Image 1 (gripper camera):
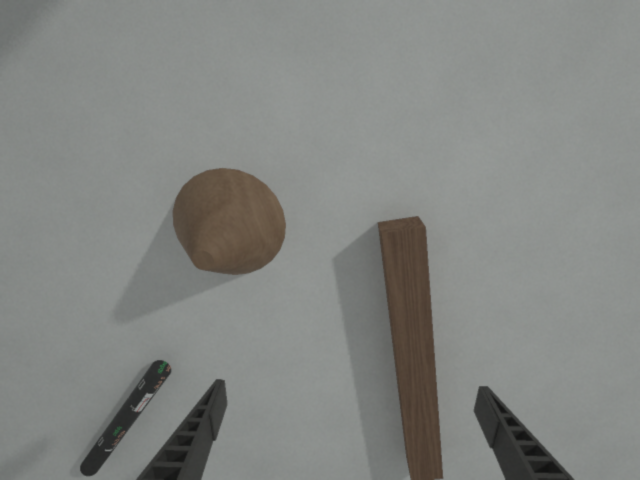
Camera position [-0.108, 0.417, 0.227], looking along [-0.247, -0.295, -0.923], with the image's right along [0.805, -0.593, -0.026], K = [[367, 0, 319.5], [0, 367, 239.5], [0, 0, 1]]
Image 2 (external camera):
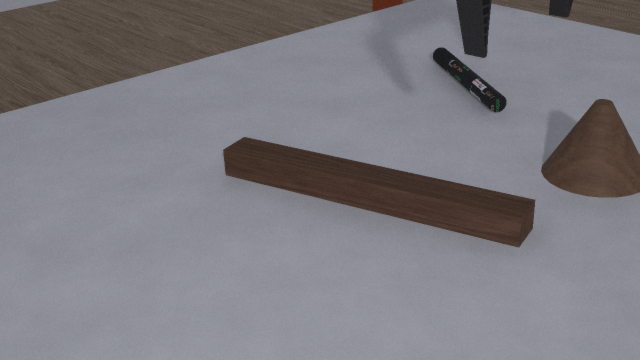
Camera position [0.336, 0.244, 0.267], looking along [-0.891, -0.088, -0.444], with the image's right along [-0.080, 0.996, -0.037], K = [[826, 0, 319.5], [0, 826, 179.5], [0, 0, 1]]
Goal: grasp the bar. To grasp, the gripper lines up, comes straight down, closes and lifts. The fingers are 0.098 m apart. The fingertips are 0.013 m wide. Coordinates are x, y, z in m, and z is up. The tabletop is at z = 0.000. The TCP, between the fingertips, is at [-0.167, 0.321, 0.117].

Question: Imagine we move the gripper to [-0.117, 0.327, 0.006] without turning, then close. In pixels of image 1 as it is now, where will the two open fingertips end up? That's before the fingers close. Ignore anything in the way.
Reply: [324, 218] and [479, 220]

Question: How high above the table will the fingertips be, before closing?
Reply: 0.006 m

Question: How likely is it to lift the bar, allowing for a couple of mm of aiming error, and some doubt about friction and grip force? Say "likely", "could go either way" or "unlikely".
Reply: could go either way

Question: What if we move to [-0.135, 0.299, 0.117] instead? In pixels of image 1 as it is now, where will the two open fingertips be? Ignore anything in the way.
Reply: [324, 392] and [576, 398]

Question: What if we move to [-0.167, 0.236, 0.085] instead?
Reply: [346, 445] and [527, 450]
